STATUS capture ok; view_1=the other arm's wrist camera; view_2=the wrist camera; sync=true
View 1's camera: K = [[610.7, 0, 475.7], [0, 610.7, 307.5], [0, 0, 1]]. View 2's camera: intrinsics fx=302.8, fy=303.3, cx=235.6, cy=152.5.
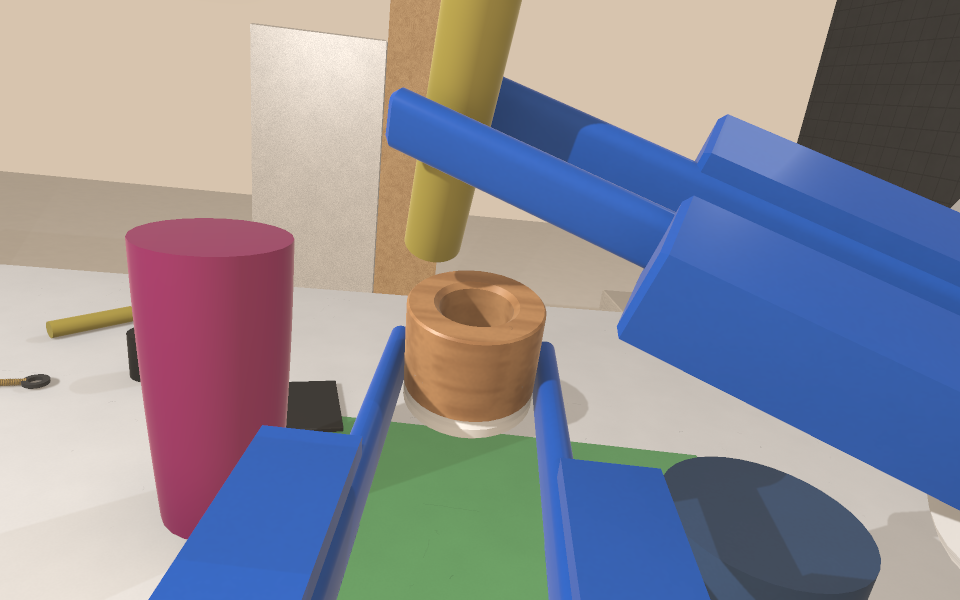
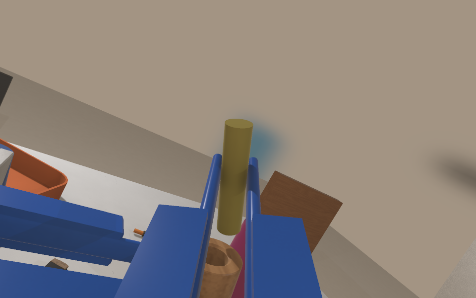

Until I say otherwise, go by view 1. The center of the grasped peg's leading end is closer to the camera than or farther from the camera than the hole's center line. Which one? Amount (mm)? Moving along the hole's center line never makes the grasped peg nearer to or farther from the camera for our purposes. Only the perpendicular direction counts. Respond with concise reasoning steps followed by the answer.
View 1: tip at (432, 242), hole at (477, 302)
View 2: tip at (228, 227), hole at (212, 253)
Let g be the gap along the axis, d the offset away from view 1's camera, and s the offset to the right in view 1
s ≈ -9.5 mm
In view 1 it looks 10.8 mm out along the axis: 0.86 g + 0.51 d + 0.02 s = 10.8
In view 2 it looks 3.1 mm across the axis (right is positive): 0.87 d + 0.49 s = 3.1
Solving: g = 7.5 mm, d = 8.9 mm
Answer: Farther, 8.9 mm
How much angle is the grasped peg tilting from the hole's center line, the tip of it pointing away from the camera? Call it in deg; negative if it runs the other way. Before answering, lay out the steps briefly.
If it were straight, the grasped peg would be seen about 64° from end-on
It's seen about 48° from end-on
Its back end leans 64 - 48 = 16° closer to the camera, so its tip points farther from the camera
Answer: 16
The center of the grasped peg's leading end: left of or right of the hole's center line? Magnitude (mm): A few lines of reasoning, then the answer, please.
Tip at (432, 242), hole at (477, 302)
Gap along the axis ≈ 7.5 mm
Pushed straight in, it lands at (430, 276)
Its miss has a component of 48.5 px left
Scale that way ≈ 5.12 px/mm
Offset = 48.5 / 5.12 = 9.5 mm
Answer: Left, 9.5 mm
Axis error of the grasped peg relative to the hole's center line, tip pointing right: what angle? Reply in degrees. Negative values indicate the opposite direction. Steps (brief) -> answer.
Tip at (432, 242)
30 mm back along its center line: (460, 104)
If it were straight, that would be at (442, 82)
The difference has a component of 20.9 px right
At about 6.11 px/mm, that's 20.9 / 6.11 = 3.4 mm
Its back end leans asin(3.4 / 30) = 7° that way, so its tip points left
Answer: -7
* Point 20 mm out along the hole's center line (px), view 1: (487, 204)
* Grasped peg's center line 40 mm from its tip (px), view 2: (236, 146)
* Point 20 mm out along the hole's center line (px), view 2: (227, 210)
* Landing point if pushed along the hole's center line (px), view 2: (223, 242)
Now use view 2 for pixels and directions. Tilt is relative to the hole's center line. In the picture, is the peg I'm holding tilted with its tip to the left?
No
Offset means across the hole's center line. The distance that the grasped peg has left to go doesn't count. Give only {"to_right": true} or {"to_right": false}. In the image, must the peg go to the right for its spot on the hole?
{"to_right": false}
